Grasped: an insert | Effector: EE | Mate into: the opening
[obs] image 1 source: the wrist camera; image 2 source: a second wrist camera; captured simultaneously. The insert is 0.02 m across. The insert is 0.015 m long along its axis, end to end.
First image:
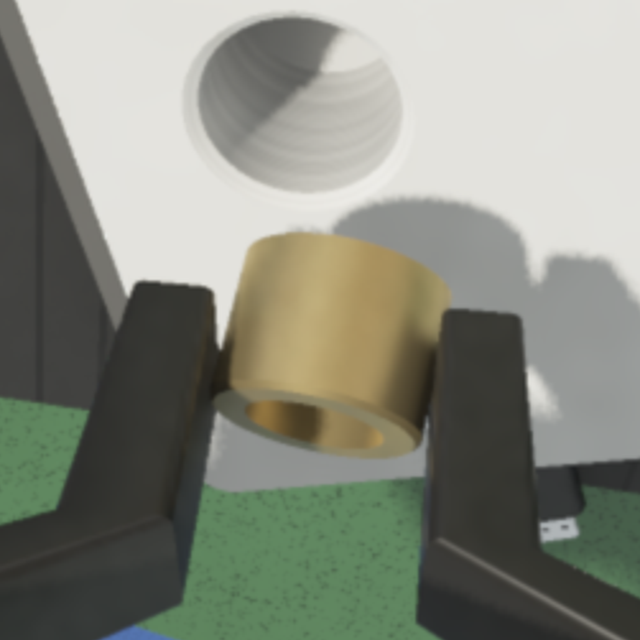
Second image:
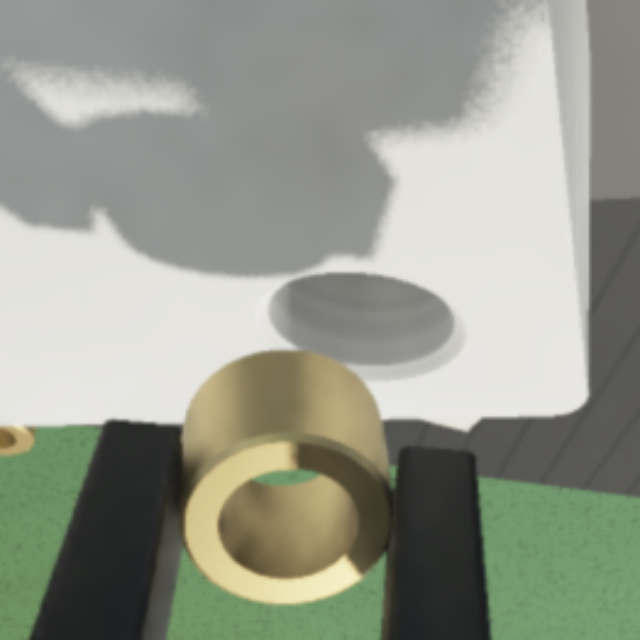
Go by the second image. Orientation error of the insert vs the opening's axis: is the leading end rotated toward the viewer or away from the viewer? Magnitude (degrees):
Away, 30 deg
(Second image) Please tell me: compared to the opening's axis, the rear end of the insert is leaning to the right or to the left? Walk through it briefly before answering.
Leading end at [283, 434]
10 mm back along its center line: [286, 494]
If it were straight, that would be at [273, 526]
The difference has a component of 11.3 px to the right
At about 10.43 px/mm, that's 11.3 / 10.43 = 1.1 mm
Its rear end leans asin(1.1 / 10) = 6° that way, so its leading end points to the left
Answer: Right
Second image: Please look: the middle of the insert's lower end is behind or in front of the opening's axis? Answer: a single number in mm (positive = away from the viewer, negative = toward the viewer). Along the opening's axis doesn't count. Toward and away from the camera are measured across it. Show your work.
The second image: leading end at [283, 434], opening at [359, 330]
The first image: leading end at [348, 279], opening at [299, 116]
Let g be the gap along the axis, d the offset away from the second image's camera, and s the offset to the right in the second image
s ≈ -6.9 mm
In the second image it looks 11.1 mm out along the axis: 0.86 g + 0.5 d + 0.01 s = 11.1
In the first image it looks 14.0 mm out along the axis: 0.54 g - 0.84 d + 0.09 s = 14.0
Solving: g = 16.8 mm, d = -6.6 mm
Answer: -6.6
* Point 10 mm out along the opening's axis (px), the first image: [287, 172]
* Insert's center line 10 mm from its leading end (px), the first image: [325, 377]
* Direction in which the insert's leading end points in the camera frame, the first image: [0.19, -0.92, 0.35]
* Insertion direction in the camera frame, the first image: [0.03, -0.64, 0.77]
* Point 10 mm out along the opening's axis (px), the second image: [352, 410]
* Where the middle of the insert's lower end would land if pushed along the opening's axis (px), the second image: [299, 291]
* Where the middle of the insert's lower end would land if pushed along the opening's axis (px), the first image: [361, 178]
